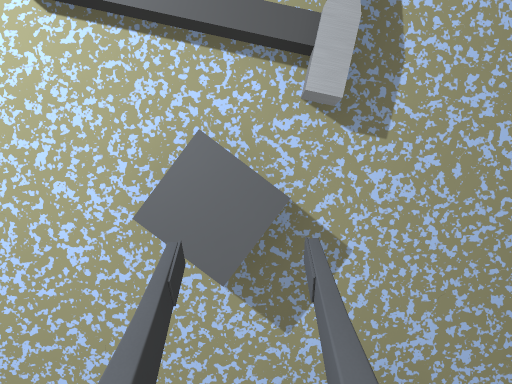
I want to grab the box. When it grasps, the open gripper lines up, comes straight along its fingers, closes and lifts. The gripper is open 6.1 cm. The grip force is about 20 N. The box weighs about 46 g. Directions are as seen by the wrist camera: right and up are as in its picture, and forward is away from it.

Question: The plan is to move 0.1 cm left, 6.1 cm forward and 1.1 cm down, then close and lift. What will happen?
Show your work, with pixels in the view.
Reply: Open fingertips: (200, 253) and (289, 250)
Their height above the table: 2.3 cm
Way in: a finger hits the box at (197, 266).
Answer: A finger hits the box on the way in.

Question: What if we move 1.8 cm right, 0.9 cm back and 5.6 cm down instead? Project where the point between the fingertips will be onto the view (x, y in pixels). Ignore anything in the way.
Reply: (279, 370)

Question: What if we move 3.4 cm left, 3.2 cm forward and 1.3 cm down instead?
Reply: (189, 263)

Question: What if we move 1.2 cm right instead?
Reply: (267, 250)

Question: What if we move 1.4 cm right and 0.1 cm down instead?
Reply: (270, 253)
